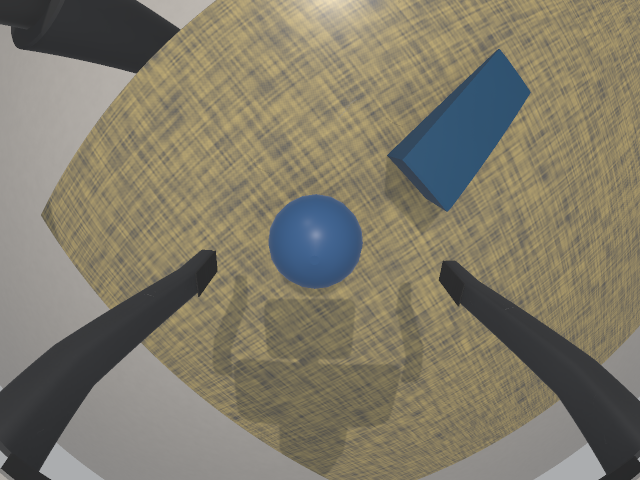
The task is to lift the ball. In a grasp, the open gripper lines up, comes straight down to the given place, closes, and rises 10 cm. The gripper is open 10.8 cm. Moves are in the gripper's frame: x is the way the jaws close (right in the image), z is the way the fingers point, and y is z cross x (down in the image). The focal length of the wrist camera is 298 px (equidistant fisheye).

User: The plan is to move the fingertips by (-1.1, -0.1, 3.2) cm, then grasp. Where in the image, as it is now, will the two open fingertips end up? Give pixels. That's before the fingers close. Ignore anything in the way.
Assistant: (216, 236) and (403, 244)

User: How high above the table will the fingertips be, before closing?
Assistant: 3.4 cm

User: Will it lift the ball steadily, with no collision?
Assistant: Yes

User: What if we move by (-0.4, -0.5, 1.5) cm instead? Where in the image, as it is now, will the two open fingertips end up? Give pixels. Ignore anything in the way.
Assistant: (217, 240) and (424, 250)

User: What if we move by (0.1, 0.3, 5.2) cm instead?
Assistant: (244, 232) and (412, 240)
